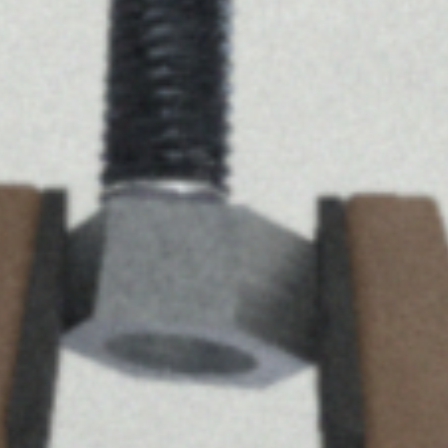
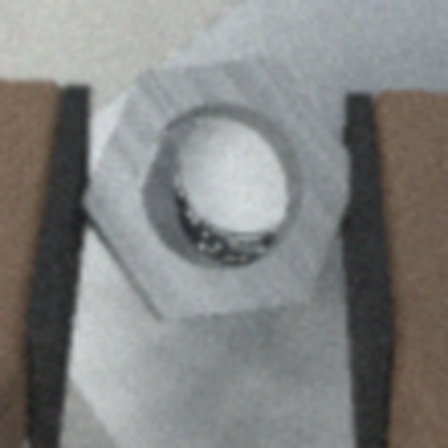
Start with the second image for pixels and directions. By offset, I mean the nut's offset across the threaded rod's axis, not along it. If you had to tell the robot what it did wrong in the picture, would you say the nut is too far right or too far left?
I'd say it's too far left.
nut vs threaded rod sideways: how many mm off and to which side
2.5 mm, left
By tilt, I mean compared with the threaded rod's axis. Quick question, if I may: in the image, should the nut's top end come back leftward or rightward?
It should come back 5.6° leftward.
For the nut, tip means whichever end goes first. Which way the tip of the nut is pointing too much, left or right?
It points too much to the left.
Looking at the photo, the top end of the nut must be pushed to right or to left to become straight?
left
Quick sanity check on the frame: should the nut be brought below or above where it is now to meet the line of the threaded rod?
Above
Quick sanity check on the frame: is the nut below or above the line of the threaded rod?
Below
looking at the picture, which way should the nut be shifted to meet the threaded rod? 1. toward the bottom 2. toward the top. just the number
2
